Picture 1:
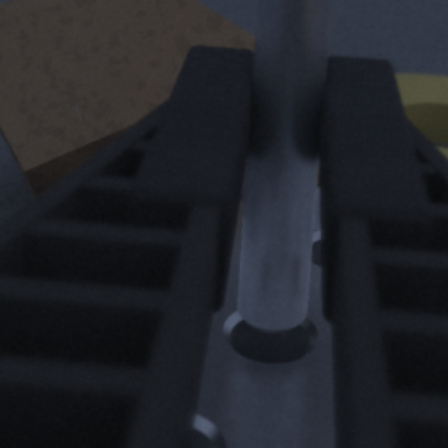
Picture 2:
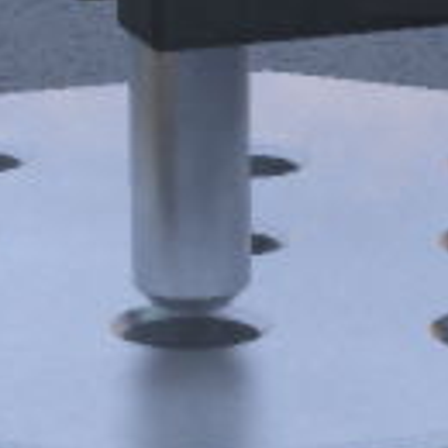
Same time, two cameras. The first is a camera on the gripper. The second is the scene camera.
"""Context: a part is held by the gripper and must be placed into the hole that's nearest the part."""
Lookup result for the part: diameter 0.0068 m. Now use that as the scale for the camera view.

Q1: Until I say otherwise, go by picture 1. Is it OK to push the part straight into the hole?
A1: Yes. It's lined up and straight, so slide it straight in.
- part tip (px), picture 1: [271, 318]
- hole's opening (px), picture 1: [270, 332]
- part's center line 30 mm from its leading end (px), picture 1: [292, 23]
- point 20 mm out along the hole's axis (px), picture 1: [283, 141]
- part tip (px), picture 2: [191, 299]
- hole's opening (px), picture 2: [191, 325]
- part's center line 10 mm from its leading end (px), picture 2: [189, 128]
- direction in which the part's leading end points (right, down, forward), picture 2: [0.01, 0.95, 0.31]
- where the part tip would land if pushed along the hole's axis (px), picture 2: [192, 325]
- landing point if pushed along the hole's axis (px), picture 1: [270, 332]
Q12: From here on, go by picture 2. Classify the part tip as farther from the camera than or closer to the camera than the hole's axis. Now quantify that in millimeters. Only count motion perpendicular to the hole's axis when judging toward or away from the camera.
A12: 0.0 mm
